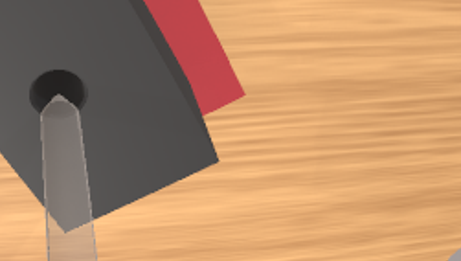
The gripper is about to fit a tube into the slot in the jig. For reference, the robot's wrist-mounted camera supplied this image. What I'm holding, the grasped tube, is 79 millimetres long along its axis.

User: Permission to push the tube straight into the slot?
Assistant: Yes. It's lined up and straight, so push it straight in.
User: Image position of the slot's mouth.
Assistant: (58,94)
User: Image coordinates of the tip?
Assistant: (58,98)
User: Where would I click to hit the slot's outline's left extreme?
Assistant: (32,96)
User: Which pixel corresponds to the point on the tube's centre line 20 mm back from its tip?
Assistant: (63,153)
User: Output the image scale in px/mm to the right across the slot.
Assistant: 4.5
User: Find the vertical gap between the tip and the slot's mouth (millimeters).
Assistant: 1.6
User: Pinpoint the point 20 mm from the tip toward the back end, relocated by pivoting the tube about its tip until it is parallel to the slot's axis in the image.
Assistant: (63,153)
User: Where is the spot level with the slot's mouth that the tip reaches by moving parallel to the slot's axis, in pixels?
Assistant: (58,94)
